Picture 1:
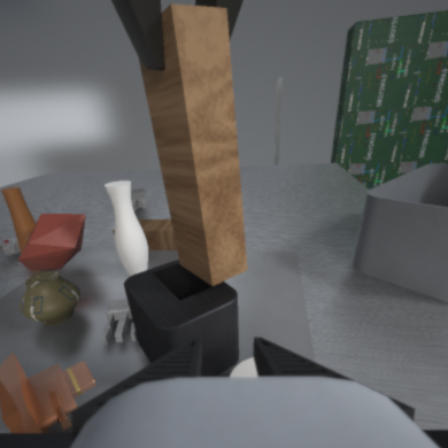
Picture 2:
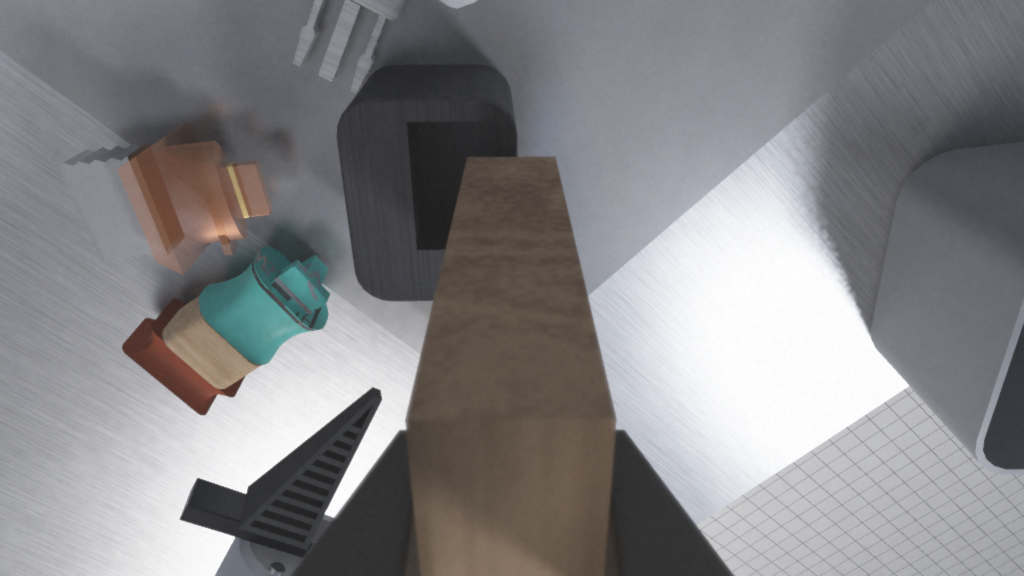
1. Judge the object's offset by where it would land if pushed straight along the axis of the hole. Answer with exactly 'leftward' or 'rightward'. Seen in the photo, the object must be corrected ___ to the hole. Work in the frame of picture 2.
leftward

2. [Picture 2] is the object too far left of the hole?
no

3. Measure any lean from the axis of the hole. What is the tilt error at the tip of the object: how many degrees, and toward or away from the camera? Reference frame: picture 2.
3° away from the camera

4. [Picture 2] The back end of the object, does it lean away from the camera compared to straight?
No

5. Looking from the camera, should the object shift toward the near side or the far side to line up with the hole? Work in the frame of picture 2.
Near side

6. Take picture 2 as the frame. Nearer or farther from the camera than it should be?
farther

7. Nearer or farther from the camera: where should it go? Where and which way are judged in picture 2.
nearer

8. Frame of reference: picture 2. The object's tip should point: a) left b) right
a

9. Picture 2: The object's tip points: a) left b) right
b

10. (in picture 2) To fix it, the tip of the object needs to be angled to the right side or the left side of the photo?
It needs to be angled to the left side.
